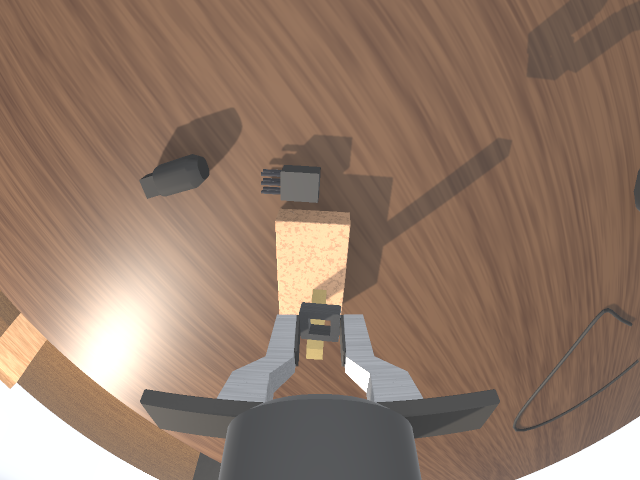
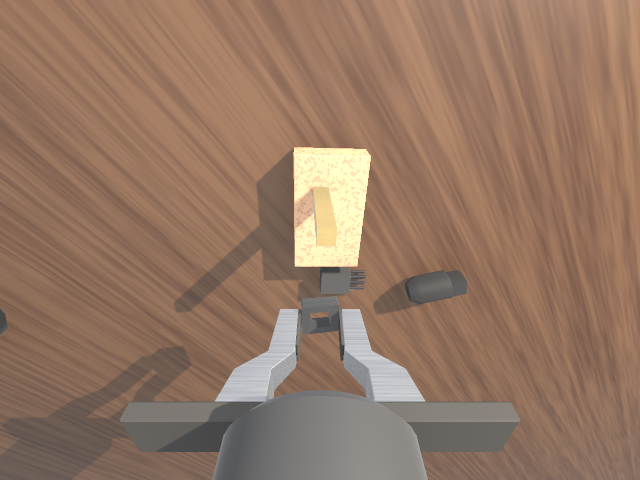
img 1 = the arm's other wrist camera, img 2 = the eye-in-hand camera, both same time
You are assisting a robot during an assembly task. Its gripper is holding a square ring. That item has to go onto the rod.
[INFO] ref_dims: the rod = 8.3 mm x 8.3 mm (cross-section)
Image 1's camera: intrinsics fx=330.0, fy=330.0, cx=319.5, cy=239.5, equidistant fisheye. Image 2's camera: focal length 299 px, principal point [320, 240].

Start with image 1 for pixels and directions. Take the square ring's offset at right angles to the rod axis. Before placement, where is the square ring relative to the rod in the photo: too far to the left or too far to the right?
It's too far to the right.

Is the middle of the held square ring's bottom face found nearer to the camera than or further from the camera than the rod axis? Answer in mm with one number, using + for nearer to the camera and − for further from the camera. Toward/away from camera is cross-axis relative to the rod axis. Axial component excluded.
+34.0

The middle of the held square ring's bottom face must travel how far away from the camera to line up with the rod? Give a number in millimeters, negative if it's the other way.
+34.0
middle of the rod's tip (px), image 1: [314, 354]
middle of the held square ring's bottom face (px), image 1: [321, 317]
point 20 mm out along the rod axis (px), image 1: [311, 386]
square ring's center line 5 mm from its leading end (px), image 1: [319, 325]
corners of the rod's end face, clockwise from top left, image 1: [306, 348], [323, 349], [322, 359], [306, 358]
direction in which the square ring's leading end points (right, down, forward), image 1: [0.13, -0.51, 0.85]
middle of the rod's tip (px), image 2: [326, 237]
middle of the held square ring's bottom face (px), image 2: [318, 310]
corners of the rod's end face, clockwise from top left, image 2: [317, 228], [337, 228], [335, 246], [316, 246]
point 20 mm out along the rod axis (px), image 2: [330, 265]
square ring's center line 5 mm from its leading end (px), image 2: [320, 318]
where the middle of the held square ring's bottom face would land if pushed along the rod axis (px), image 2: [318, 299]
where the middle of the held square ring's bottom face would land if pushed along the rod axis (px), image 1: [322, 305]

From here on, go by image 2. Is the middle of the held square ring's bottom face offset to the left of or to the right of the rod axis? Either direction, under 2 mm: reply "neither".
left

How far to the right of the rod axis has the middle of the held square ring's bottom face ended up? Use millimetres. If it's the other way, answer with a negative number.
-6.4
